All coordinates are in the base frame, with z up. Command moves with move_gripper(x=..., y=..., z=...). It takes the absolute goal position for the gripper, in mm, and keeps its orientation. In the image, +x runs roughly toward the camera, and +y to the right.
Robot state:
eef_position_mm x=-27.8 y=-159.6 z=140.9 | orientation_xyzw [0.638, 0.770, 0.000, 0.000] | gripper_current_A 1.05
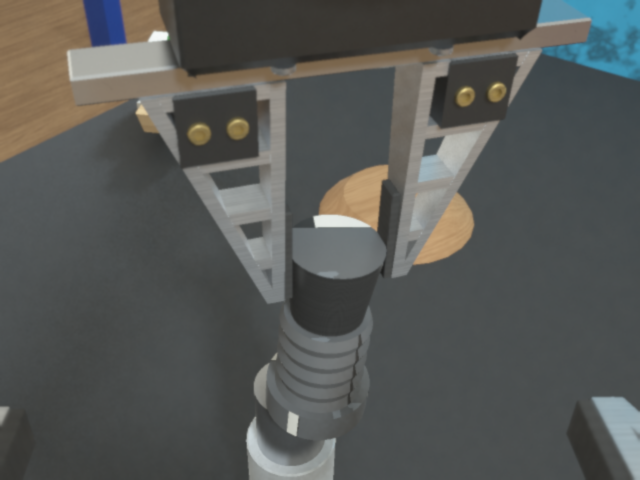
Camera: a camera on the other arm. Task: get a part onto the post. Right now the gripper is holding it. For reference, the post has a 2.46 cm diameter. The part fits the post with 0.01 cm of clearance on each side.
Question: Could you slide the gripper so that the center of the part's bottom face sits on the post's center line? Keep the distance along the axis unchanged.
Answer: move_gripper(x=-35.6, y=-166.9, z=140.9)
